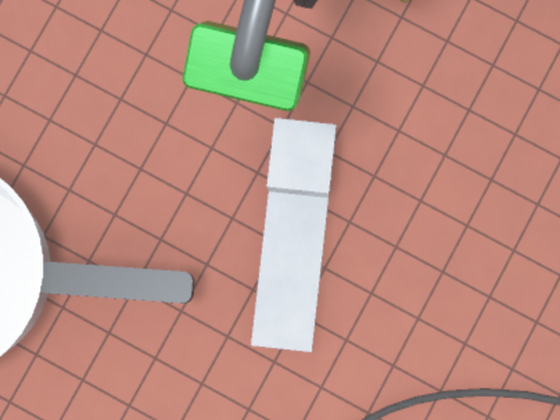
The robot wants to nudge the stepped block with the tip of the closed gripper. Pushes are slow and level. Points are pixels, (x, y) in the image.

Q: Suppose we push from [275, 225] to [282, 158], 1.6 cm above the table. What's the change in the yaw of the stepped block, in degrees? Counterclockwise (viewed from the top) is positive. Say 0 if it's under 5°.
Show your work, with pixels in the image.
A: In the image, it goes mostly up.
The center of mass is at [297, 205].
The push's line passes left of the center of mass.
Pushing up, left of the center of mass, turns it clockwise.
Answer: -7
